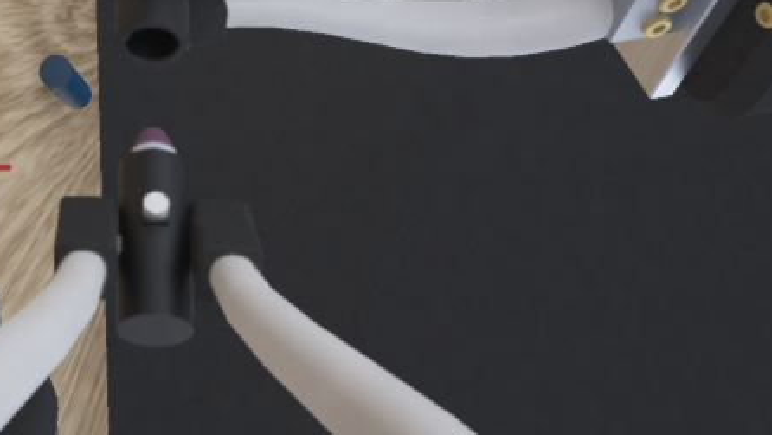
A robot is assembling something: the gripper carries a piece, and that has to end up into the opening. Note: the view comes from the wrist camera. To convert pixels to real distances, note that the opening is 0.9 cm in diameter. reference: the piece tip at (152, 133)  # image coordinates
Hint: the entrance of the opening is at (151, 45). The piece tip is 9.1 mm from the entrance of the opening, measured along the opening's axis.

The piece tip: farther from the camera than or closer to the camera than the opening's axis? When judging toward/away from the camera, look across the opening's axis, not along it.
farther
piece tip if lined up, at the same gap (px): (152, 88)
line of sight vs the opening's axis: 51°
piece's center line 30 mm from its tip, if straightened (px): (154, 293)
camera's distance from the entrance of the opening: 18.6 cm
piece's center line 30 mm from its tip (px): (154, 293)
